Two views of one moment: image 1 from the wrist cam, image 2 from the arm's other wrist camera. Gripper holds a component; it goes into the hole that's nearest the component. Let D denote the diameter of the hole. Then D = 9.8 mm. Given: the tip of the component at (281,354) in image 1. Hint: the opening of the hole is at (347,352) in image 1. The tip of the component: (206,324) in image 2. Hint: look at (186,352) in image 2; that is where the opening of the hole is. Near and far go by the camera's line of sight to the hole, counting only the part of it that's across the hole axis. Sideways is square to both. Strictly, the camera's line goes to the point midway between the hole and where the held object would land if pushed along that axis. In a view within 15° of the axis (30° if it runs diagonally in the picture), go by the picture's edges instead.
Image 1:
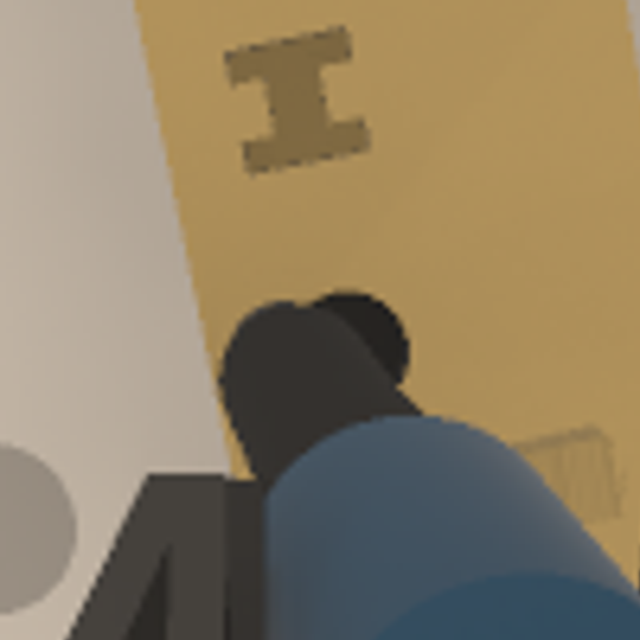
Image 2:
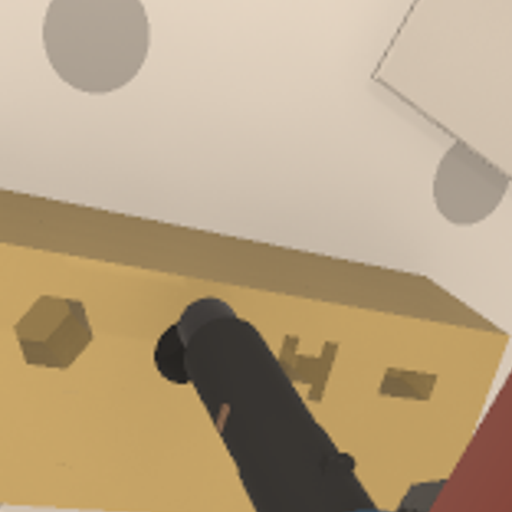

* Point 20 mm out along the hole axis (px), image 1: (352,377)
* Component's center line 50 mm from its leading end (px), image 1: (371,513)
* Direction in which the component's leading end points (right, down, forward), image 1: [-0.10, -0.23, 0.97]
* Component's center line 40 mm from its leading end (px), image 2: (290,468)
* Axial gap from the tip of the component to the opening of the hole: 1.7 mm
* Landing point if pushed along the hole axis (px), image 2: (201,319)
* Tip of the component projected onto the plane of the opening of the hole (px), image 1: (281,352)
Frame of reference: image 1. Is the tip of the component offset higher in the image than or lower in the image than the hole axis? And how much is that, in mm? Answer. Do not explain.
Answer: 0.0 mm
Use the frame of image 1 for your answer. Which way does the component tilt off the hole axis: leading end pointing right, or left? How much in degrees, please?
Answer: Left, 7°
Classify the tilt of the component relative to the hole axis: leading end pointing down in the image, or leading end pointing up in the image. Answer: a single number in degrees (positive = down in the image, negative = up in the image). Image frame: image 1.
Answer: -6
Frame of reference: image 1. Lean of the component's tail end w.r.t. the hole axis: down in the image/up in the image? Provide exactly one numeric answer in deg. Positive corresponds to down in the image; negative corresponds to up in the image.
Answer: 6
